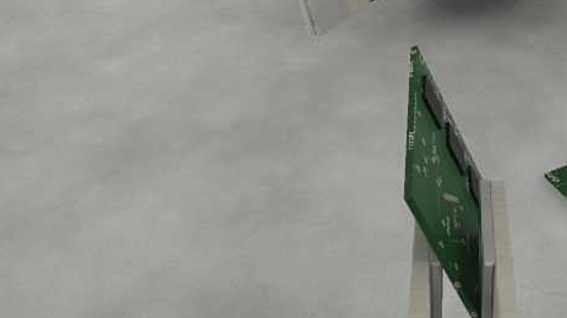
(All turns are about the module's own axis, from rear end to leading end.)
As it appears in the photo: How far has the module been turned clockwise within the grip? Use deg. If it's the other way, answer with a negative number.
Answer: -22.4
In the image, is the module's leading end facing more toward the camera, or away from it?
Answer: away
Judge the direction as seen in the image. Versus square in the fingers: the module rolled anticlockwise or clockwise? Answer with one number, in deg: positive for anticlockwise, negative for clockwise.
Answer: 22.4
